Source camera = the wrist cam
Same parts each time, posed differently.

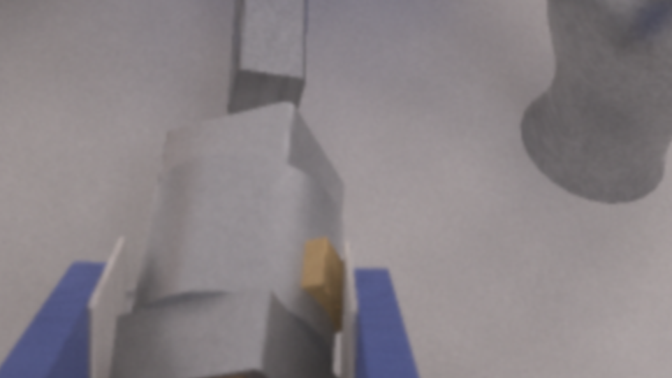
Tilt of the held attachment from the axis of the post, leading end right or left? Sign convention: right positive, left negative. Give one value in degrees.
4

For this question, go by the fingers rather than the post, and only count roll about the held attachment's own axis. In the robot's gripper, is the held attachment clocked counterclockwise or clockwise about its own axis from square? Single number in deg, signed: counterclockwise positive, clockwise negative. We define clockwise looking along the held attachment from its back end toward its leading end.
25

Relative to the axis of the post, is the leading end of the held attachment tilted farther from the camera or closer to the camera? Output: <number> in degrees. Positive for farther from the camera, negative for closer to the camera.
0

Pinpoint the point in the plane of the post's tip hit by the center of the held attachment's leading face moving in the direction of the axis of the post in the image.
[259, 104]

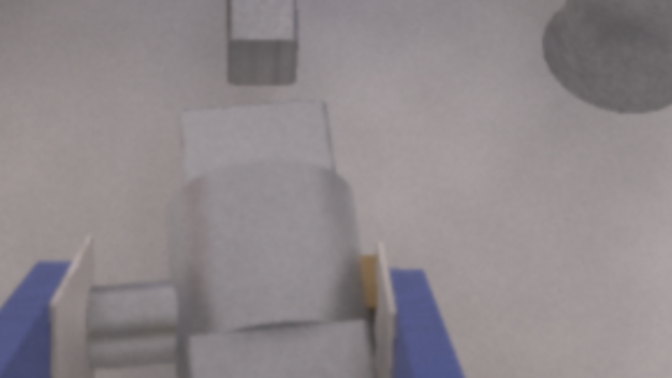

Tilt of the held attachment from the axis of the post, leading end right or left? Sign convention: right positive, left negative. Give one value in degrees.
-4

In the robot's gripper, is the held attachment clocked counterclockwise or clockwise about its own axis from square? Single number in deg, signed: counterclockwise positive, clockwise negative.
-1

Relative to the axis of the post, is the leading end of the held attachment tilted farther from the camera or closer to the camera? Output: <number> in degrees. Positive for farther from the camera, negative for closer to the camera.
-7

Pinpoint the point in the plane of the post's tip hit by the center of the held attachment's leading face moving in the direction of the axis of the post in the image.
[250, 60]

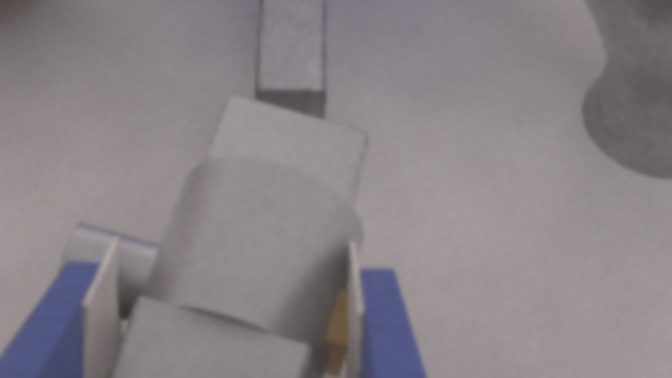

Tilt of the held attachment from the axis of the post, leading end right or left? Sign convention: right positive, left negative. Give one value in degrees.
15

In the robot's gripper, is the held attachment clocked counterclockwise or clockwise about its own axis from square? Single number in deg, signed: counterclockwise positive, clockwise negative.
-3

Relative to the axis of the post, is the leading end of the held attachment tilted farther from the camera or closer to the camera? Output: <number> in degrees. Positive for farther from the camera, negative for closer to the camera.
-9

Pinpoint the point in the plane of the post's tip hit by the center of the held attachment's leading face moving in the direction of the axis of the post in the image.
[295, 103]

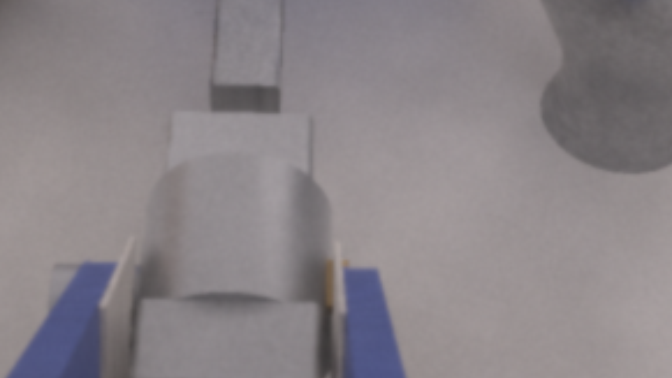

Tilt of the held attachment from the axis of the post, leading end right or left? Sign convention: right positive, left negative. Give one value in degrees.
0

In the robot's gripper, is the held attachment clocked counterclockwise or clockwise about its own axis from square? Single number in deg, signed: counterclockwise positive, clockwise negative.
0

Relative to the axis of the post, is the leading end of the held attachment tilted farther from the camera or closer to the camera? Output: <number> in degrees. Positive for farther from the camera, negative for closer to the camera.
0

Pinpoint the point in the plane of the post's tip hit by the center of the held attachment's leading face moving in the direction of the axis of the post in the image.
[245, 108]

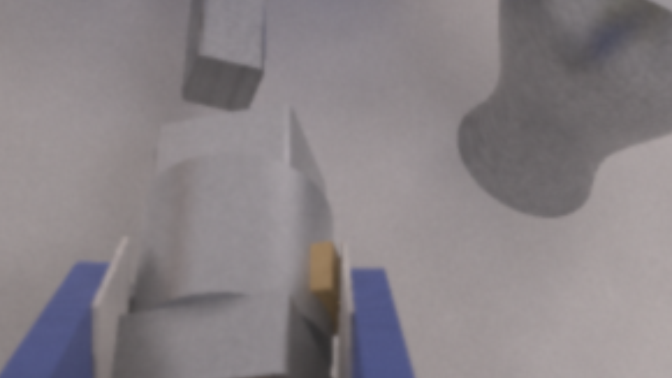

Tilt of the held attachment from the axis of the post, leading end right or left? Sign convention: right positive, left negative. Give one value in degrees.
0

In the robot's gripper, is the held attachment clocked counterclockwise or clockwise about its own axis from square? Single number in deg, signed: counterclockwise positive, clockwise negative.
17

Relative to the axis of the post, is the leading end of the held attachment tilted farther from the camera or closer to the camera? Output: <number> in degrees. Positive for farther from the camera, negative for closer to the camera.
0

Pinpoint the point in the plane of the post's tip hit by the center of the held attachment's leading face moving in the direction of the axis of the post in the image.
[245, 99]

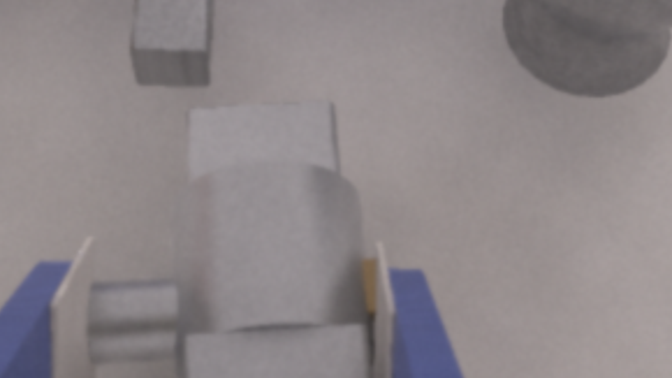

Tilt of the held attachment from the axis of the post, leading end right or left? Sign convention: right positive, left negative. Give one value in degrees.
-5

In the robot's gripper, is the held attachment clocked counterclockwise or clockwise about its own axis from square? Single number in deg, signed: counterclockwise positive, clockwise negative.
0

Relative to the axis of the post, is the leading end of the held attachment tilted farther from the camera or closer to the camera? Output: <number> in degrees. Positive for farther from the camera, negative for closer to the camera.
3

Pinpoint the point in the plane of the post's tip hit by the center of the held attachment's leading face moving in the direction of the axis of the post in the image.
[262, 98]

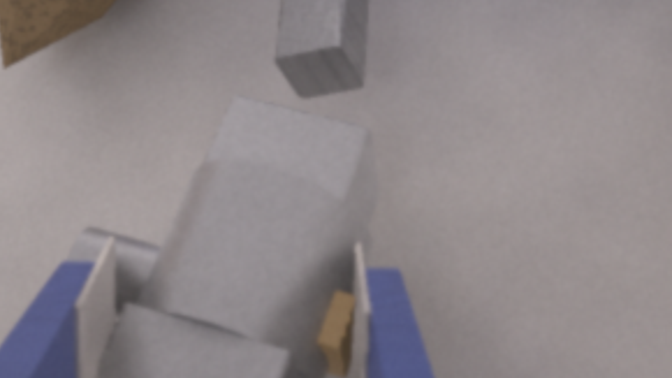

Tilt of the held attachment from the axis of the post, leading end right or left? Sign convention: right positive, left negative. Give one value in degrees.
15

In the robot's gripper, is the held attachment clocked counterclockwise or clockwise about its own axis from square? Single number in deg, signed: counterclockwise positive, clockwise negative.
7

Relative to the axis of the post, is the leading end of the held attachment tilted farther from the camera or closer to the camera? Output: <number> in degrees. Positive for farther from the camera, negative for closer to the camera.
-7

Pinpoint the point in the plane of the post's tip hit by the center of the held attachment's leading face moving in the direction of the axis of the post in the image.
[313, 80]

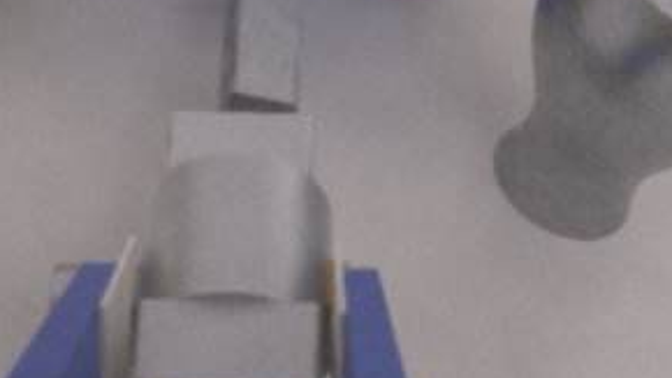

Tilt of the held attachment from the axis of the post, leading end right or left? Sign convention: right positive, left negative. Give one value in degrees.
0

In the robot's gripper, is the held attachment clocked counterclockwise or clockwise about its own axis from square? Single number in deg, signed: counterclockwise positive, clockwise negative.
0

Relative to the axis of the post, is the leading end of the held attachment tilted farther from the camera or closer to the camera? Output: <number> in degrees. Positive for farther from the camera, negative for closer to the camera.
0

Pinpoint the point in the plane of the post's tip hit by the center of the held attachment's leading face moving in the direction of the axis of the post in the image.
[244, 117]
